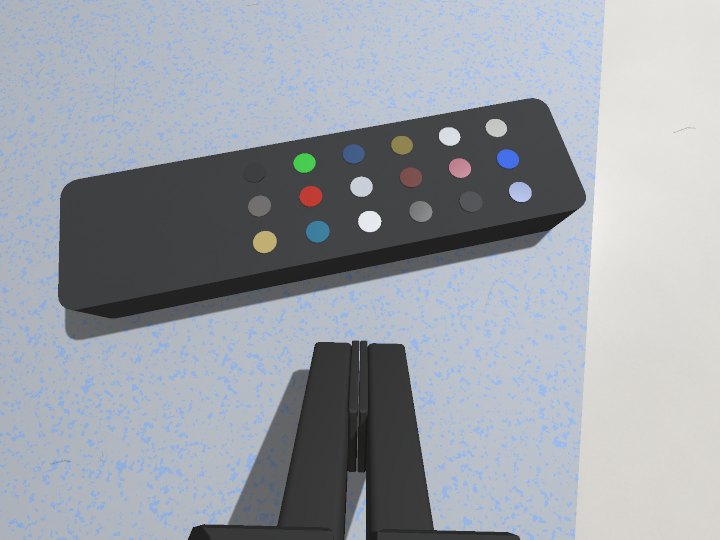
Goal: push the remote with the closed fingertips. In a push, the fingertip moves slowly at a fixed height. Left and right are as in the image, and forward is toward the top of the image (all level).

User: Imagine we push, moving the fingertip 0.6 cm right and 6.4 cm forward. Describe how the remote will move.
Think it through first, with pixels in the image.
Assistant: The push goes from (359, 368) to (377, 171).
In the image, it goes mostly up.
The center of mass is at (326, 206).
The push's line passes right of the center of mass.
Pushing up, right of the center of mass, turns it counterclockwise.
Answer: It slides, and turns counterclockwise by about 20° (seen from above).

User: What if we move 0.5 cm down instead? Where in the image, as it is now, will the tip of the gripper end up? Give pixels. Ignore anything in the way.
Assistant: (359, 368)
